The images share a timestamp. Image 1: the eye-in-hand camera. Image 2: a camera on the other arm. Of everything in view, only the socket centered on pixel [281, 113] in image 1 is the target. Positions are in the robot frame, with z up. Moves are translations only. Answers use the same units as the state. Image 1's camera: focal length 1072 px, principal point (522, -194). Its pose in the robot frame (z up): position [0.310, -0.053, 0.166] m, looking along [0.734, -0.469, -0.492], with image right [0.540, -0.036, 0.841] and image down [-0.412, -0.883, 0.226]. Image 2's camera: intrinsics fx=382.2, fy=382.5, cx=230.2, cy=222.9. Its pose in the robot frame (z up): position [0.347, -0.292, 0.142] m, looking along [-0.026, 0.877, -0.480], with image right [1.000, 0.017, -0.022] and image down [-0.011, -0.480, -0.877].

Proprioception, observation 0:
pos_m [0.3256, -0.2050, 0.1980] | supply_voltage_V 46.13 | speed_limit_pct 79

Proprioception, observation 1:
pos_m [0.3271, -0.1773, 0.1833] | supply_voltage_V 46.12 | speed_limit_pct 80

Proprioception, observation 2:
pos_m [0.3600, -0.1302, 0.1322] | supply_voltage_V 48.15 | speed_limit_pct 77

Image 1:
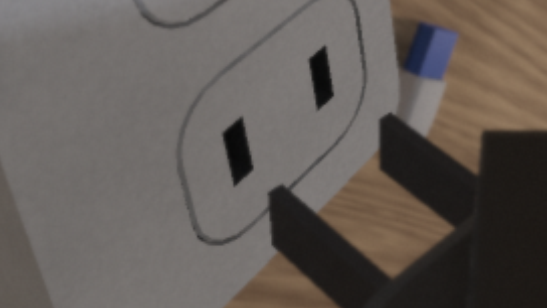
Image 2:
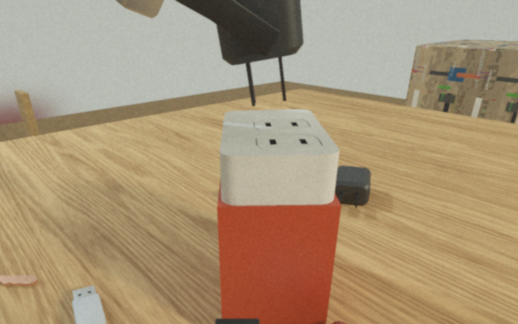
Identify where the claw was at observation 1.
[0.3271, -0.1773, 0.1833]
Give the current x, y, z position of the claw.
[0.3600, -0.1302, 0.1322]
